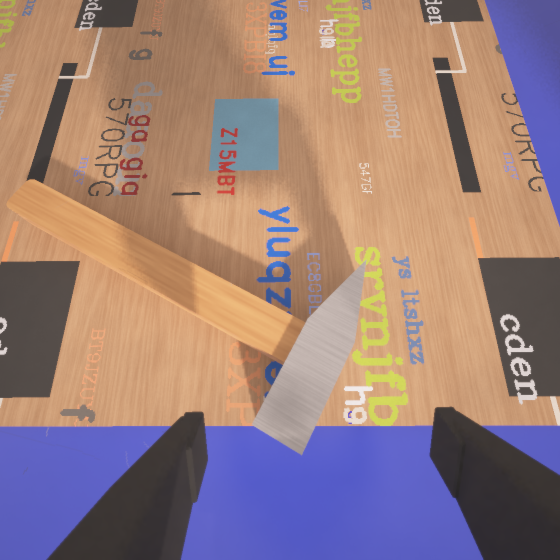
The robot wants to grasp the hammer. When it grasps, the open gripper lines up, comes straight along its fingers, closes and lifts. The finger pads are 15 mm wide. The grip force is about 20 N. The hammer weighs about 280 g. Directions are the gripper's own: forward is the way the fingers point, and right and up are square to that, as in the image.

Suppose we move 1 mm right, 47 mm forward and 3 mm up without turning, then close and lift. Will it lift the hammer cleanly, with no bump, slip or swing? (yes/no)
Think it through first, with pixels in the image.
Open fingertips: [232, 353] and [387, 350]
Their height above the table: 14 mm
Way in: clear.
The fingers overlap it by 15 mm from their tips.
They meet a corner or a slope.
That's too steep for friction to hold.
Answer: no
